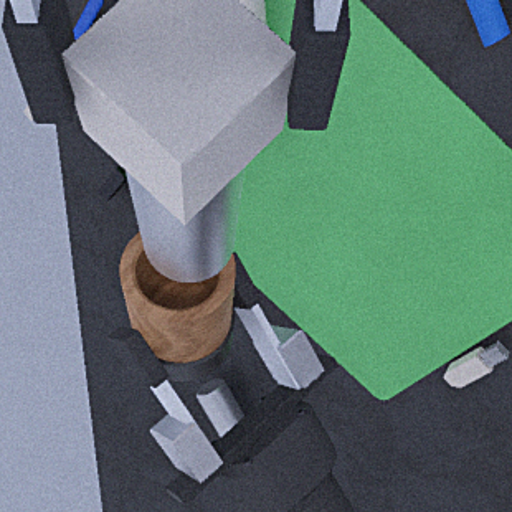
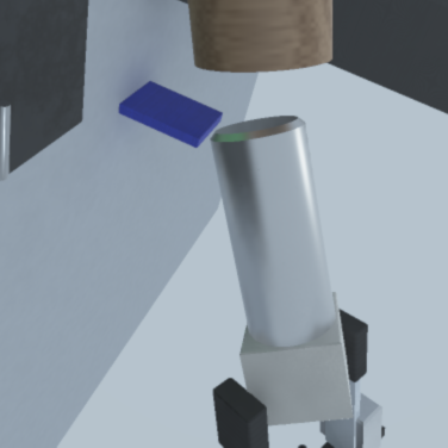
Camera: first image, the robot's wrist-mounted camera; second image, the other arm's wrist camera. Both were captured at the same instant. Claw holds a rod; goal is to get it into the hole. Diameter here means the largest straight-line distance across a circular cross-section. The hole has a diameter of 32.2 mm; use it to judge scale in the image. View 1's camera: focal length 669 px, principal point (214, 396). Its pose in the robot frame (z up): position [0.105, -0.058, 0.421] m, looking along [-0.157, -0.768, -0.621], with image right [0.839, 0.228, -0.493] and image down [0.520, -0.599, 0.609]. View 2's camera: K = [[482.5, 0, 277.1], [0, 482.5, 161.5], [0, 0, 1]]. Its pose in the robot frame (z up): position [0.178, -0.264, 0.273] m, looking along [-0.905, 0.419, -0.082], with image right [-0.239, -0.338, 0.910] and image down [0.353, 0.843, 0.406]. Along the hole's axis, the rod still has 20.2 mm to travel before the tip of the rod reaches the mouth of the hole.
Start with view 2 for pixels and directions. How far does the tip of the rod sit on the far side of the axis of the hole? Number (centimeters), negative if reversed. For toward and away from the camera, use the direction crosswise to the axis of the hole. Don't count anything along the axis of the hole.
-0.3
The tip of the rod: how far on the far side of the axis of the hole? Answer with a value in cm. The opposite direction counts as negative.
-0.3
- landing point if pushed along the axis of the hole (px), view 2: (252, 61)
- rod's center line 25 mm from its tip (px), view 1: (187, 210)
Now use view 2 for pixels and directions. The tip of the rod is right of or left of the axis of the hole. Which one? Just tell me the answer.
left
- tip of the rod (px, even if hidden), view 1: (189, 240)
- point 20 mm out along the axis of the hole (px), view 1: (175, 240)
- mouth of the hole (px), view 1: (177, 268)
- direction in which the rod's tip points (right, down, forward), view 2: [-0.17, -0.96, -0.22]
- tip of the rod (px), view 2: (256, 124)
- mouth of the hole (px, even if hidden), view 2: (263, 59)
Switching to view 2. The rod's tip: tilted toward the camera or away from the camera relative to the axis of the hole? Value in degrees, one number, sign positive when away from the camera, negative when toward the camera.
+8
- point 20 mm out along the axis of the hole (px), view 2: (266, 120)
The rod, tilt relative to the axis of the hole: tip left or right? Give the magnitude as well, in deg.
7 deg left
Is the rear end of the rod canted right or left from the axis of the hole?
right
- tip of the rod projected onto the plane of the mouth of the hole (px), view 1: (190, 269)
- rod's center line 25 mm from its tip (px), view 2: (269, 196)
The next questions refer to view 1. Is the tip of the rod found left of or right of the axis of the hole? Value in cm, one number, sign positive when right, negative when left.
+0.5
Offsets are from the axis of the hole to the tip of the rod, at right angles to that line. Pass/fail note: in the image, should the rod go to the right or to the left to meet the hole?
To the left
